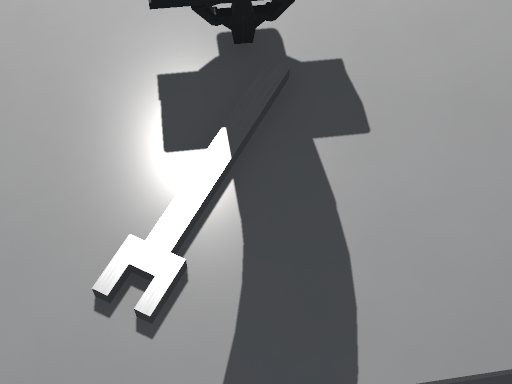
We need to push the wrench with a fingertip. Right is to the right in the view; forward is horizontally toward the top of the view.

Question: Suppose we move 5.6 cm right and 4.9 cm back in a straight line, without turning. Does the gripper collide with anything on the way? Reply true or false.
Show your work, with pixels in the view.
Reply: Path of the gripper's tip: [242, 39] to [319, 87]
Height above the table: 0.4 cm to 0.4 cm
After 3.3 cm, a finger hits the wrench at [271, 64].
Answer: true
